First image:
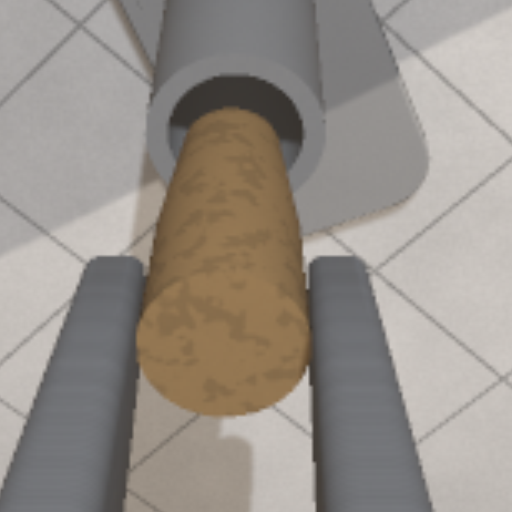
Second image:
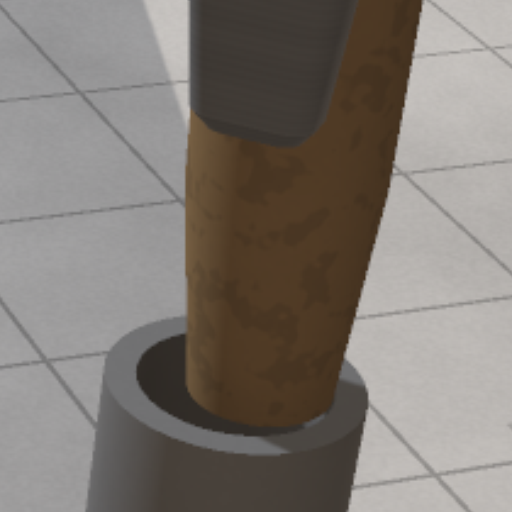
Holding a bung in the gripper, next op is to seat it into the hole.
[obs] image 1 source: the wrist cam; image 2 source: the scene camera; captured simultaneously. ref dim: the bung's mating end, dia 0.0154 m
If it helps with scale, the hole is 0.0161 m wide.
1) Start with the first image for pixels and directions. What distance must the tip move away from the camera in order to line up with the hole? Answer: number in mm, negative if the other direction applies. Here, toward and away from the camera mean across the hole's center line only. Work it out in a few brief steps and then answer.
The first image: tip at (231, 152), hole at (235, 134)
The second image: tip at (259, 388), hole at (235, 381)
Let g be the gap along the axis, d the offset away from the first image's camera, and s the offset to the right in the first image
s ≈ -0.4 mm
In the first image it looks 2.1 mm out along the axis: 0.49 g + 0.87 d = 2.1
In the second image it looks -0.2 mm out along the axis: 0.86 g - 0.15 d + 0.49 s = -0.2
Solving: g = 0.4 mm, d = 2.2 mm
Final answer: -2.2

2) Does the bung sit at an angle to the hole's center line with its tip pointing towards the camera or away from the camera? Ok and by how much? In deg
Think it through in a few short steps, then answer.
Tip at (231, 152)
30 mm back along its center line: (225, 298)
If it were straight, that would be at (225, 306)
The difference has a component of 8.1 px towards the camera
At about 8.33 px/mm, that's 8.1 / 8.33 = 1.0 mm
Its rear end leans asin(1.0 / 30) = 2° that way, so its tip points away from the camera
Final answer: away, 2°

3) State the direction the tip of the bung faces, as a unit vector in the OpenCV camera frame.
[0.00, -0.41, 0.91]

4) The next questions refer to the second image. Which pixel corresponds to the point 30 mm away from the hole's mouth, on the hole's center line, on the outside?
(289, 42)

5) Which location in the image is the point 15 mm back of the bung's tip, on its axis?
(280, 222)

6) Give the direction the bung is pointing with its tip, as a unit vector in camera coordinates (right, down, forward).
[-0.01, 0.86, 0.52]

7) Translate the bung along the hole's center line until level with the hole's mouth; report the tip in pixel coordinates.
(259, 392)

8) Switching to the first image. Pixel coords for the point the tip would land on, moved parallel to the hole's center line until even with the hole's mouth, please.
(231, 150)

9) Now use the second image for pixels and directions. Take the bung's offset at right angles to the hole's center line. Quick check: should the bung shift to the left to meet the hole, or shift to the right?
It should shift to the left.
